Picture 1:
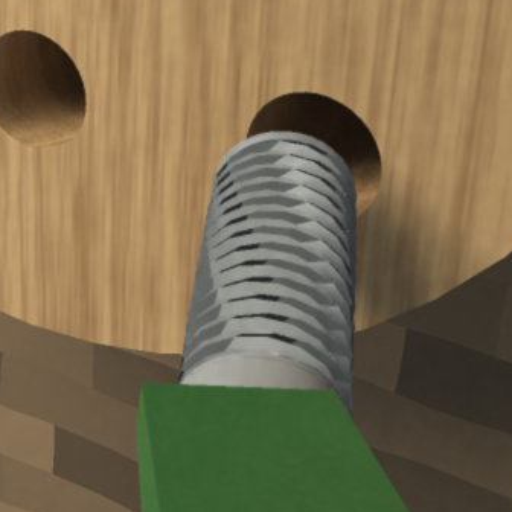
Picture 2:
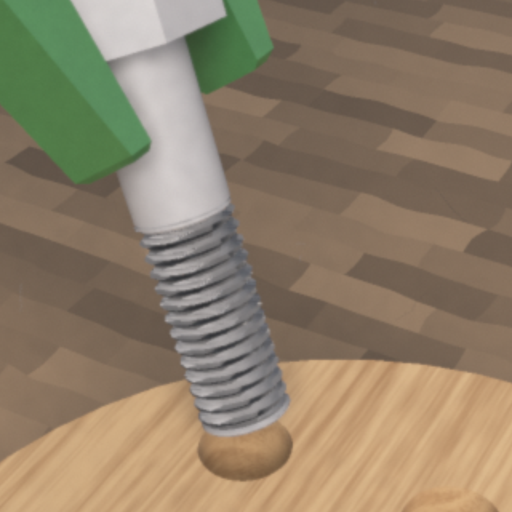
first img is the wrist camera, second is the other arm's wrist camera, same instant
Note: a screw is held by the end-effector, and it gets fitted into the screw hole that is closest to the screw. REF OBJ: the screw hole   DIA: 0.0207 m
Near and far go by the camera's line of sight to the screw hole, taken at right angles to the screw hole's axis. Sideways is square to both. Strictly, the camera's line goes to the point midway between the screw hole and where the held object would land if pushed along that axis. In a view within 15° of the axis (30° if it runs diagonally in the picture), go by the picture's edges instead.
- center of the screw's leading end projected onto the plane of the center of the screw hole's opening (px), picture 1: (307, 164)
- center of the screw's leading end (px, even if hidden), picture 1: (284, 187)
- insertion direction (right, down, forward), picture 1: [0.55, -0.32, 0.77]
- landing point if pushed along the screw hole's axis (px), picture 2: (249, 444)
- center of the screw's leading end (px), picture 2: (246, 415)
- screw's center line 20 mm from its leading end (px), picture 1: (275, 278)
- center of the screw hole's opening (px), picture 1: (311, 159)
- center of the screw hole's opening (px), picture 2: (245, 446)
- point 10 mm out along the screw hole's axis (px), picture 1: (284, 185)
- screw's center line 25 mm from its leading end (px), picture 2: (212, 306)

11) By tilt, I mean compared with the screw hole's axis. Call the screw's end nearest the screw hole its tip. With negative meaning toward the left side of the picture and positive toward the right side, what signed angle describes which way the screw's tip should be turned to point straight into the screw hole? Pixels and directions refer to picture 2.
-11°

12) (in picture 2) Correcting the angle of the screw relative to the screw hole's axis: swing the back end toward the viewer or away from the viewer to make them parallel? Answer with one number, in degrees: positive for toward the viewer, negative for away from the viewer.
19

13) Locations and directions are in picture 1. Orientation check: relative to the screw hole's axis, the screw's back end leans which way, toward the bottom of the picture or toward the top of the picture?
down

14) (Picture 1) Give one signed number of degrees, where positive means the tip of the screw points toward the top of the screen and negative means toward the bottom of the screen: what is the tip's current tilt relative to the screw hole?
22

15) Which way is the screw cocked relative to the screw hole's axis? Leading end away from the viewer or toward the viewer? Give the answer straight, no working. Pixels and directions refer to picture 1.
away

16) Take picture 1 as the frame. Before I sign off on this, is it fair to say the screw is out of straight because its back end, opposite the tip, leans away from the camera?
No
